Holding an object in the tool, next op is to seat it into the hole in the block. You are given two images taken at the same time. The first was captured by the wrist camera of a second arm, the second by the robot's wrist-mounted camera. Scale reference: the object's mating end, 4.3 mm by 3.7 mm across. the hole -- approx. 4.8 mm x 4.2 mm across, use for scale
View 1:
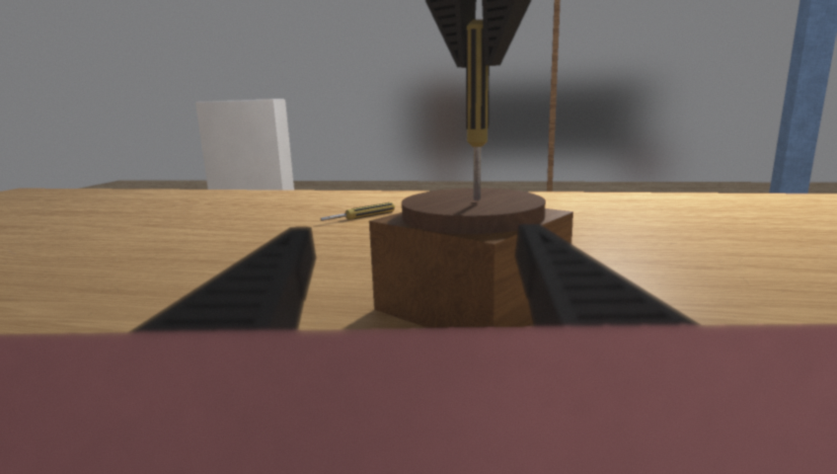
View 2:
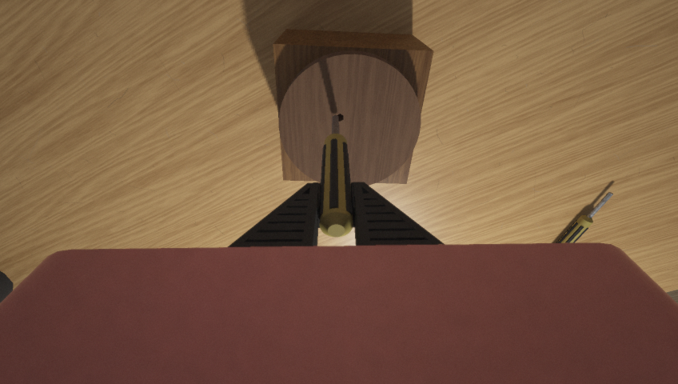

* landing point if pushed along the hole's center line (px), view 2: [335, 116]
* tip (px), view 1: [477, 200]
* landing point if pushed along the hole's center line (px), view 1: [477, 203]
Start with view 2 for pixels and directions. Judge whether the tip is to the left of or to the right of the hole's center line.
left
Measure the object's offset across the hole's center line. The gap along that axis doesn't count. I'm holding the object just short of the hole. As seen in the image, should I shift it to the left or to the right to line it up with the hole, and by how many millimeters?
To the right, 2.7 mm
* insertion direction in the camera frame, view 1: [0.03, 0.96, 0.27]
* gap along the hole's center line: 0.21 cm
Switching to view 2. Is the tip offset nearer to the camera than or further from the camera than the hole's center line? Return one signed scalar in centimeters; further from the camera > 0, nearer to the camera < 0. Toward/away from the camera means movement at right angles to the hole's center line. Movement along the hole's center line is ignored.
-0.06
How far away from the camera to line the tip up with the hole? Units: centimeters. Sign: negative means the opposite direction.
0.06
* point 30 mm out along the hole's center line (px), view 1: [473, 152]
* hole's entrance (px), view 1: [473, 203]
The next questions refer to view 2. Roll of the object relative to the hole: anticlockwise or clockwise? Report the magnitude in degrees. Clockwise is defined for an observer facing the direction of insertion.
Unclear from this view: probably between 17.0° clockwise and 18.0° anticlockwise. A closer look or another angle would help.
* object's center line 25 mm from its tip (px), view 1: [477, 157]
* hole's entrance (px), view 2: [339, 117]
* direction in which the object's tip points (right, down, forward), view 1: [0.03, 0.96, 0.26]
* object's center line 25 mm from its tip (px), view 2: [335, 136]
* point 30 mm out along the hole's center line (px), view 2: [340, 139]
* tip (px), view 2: [335, 118]
